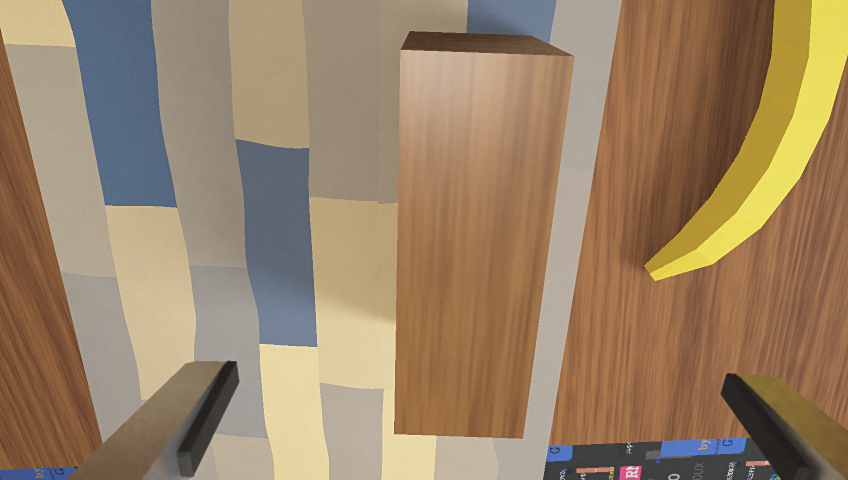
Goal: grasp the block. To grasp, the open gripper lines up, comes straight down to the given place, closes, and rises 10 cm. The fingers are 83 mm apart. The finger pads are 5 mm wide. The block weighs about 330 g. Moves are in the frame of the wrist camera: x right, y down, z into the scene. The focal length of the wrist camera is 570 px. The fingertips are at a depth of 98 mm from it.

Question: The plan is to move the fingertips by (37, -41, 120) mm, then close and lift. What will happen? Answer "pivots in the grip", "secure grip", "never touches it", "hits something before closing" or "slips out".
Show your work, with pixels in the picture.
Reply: Open fingertips: (438, 190) and (656, 195)
Their height above the table: 42 mm
Way in: a finger hits the block at (438, 230).
Answer: hits something before closing

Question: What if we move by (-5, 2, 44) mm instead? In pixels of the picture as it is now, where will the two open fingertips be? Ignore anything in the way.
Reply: (276, 339) and (608, 347)

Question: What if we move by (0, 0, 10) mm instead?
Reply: (256, 358) and (693, 369)

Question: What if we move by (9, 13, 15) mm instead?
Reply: (309, 419) and (729, 429)

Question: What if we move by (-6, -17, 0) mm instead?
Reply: (206, 273) and (689, 284)

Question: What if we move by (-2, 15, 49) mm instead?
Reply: (294, 385) and (616, 393)

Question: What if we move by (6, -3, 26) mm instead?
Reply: (306, 327) and (689, 337)
